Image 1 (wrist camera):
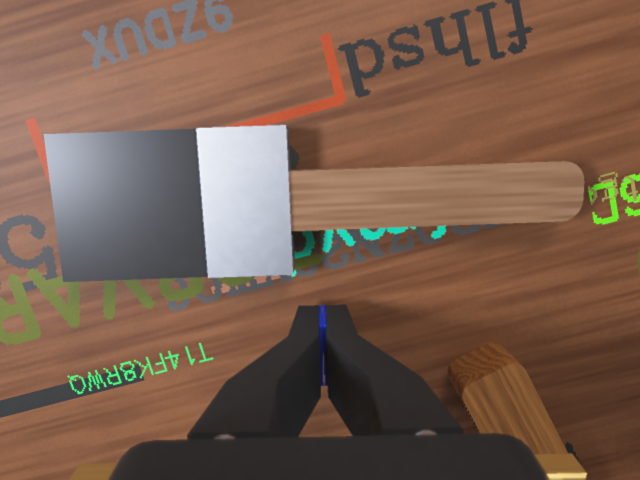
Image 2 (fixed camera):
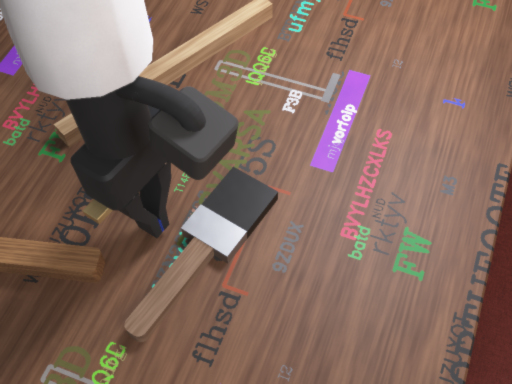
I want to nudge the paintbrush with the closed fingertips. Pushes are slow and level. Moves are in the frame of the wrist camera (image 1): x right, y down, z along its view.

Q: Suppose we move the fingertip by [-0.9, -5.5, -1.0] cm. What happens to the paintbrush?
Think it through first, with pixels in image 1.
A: The push goes from [323, 333] to [294, 157].
In image 1, it goes mostly up.
The center of mass is at [273, 200].
The push's line passes right of the center of mass.
Pushing up, right of the center of mass, turns it counterclockwise.
Answer: It slides, and turns counterclockwise by about 20° (seen from above).
